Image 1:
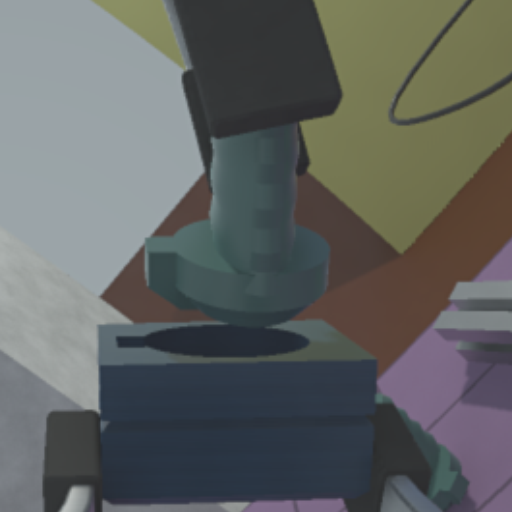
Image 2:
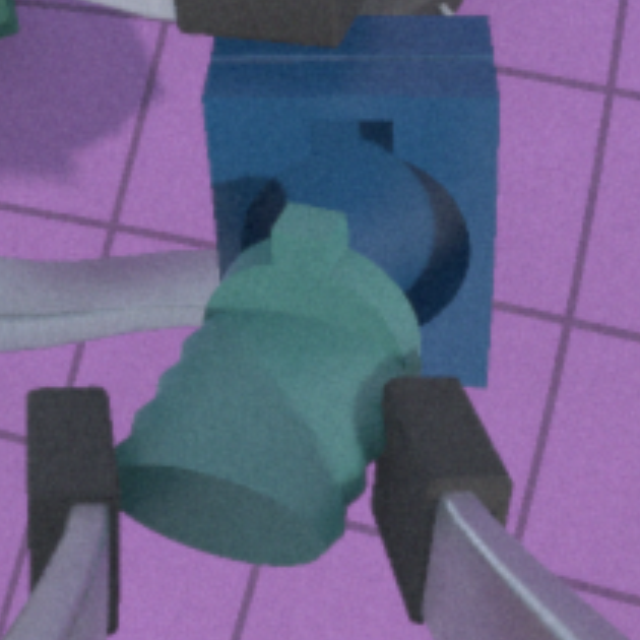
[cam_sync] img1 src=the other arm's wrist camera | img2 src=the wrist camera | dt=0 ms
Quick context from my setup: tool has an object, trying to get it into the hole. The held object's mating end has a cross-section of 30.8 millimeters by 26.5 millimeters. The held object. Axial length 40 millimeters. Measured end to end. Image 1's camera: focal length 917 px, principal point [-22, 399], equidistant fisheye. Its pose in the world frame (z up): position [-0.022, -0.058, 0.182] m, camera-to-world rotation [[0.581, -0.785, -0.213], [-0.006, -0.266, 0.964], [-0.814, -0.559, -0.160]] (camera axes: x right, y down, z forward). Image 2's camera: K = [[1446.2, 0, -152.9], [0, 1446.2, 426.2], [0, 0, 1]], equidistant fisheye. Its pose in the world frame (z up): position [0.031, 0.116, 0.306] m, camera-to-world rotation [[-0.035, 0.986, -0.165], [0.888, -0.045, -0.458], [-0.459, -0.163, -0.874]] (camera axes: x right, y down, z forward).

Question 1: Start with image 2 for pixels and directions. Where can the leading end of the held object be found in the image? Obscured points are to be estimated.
[331, 303]
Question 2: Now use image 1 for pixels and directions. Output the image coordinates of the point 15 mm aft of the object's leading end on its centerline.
[251, 221]
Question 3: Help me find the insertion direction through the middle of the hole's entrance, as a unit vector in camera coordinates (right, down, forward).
[0.05, 0.97, 0.25]
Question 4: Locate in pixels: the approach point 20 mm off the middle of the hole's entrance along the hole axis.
[224, 224]
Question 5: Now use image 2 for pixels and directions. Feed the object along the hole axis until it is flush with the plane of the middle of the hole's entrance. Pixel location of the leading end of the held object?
[334, 272]
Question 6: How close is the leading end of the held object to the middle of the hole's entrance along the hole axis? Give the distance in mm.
6.7 mm
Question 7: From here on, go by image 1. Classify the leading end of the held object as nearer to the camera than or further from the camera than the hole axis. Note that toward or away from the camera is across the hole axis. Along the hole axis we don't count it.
Nearer
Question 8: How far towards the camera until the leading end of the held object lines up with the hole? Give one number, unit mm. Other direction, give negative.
-2.3
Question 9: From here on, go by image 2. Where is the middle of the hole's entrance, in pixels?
[355, 250]
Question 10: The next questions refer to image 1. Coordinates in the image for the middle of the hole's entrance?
[225, 339]
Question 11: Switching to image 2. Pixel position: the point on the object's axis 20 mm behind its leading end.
[275, 402]
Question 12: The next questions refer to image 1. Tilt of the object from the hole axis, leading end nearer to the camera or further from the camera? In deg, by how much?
16.1° further
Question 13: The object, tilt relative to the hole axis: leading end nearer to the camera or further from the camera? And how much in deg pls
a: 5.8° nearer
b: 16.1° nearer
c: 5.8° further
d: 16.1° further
d
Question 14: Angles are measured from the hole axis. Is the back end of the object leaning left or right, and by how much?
Right, 2.5°
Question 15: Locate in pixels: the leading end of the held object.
[248, 303]
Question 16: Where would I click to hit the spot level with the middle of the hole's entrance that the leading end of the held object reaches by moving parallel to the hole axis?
[247, 342]
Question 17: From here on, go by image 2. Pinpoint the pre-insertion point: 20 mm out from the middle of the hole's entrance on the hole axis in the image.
[349, 349]
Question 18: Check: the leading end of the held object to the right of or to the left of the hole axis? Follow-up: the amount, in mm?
2.6 mm left
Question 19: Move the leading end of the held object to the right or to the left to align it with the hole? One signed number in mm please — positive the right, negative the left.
2.6
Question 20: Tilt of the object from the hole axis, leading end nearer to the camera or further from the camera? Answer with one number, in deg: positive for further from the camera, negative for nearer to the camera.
-1.2
